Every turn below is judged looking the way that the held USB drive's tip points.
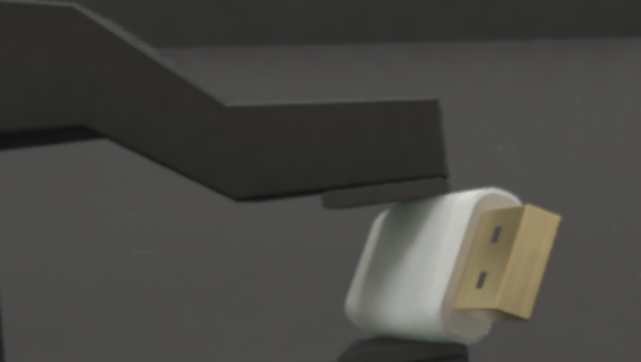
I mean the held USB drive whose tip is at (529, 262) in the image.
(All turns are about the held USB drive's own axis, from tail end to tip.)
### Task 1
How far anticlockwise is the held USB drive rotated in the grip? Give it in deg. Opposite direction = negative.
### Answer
+26

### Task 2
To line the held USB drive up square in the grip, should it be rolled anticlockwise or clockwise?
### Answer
Clockwise
